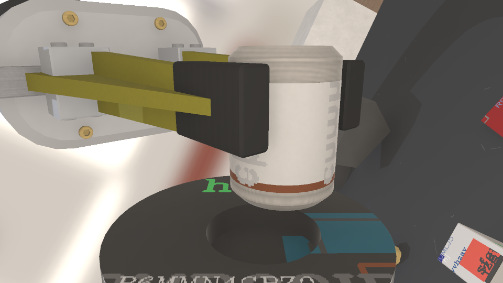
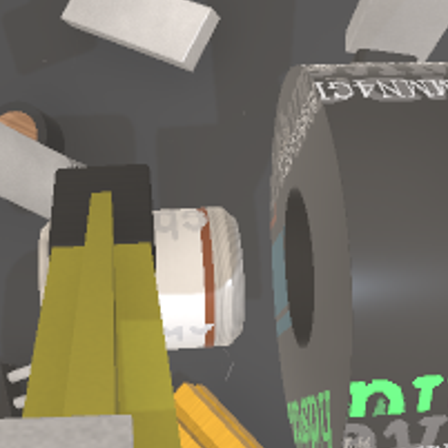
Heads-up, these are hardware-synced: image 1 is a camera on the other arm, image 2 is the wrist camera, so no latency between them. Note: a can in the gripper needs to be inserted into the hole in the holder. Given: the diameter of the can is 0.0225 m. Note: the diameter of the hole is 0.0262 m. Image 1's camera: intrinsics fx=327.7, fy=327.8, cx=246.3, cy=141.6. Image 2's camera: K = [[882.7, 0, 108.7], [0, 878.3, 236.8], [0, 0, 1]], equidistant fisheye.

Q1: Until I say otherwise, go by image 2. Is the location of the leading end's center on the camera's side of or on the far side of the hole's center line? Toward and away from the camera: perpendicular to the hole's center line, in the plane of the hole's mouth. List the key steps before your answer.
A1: Image 2: leading end at (237, 275), hole at (298, 267)
Image 1: leading end at (280, 191), hole at (263, 229)
Let g be the gap along the axis, d the offset away from image 2's camera, and s the offset downward in image 2
s ≈ 0.7 mm
In image 2 it looks 9.9 mm out along the axis: 0.98 g + 0.17 d = 9.9
In image 1 it looks 3.9 mm across the axis (right is positive): 0.99 d + 0.14 s = 3.9
Solving: g = 9.4 mm, d = 3.8 mm
Final answer: Far side
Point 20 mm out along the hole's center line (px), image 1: (264, 145)
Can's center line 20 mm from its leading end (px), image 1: (283, 101)
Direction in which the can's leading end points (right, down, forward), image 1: [0.00, 0.96, 0.26]
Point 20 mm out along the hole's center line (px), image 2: (172, 274)
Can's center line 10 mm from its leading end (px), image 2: (175, 279)
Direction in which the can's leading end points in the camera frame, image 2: [1.00, -0.06, -0.04]
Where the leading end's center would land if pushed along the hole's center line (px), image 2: (294, 272)
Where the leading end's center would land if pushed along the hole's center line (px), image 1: (279, 229)
